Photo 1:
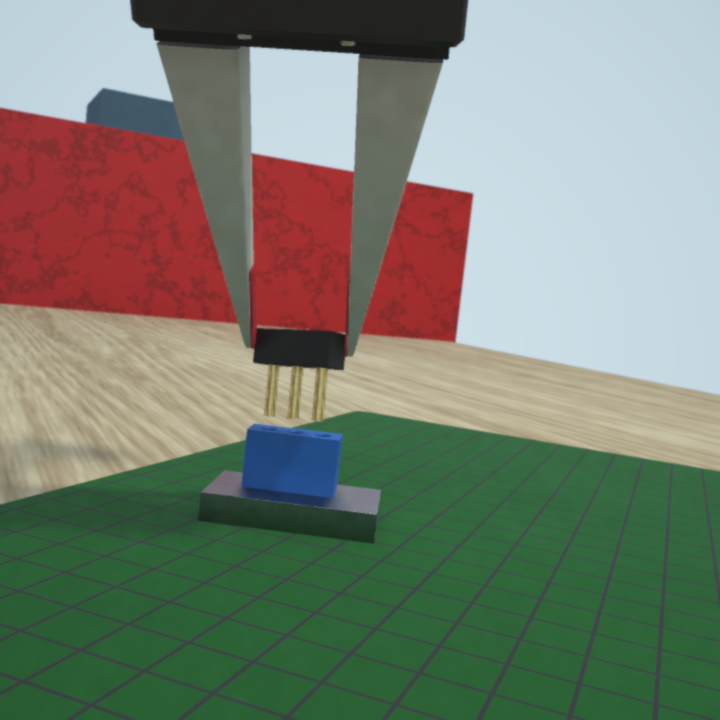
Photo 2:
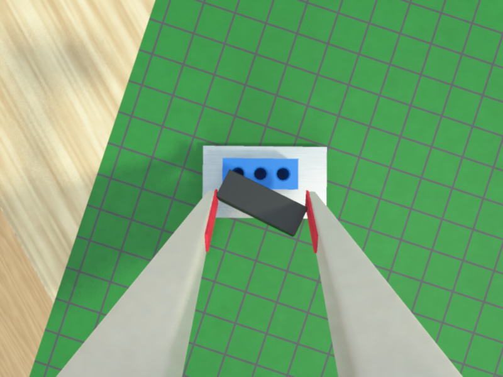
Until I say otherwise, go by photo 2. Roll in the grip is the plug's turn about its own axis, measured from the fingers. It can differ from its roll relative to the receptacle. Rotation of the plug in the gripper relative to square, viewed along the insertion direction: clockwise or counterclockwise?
Clockwise
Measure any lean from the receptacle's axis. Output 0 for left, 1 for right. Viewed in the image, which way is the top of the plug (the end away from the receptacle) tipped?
0
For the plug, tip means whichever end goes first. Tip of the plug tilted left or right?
Right
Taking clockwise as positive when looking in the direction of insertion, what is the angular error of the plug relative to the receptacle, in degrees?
26°
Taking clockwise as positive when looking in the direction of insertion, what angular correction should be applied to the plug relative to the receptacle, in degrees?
-26°
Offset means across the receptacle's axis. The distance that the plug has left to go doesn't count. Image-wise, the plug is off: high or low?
Low
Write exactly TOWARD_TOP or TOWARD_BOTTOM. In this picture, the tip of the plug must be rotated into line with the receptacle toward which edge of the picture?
TOWARD_TOP
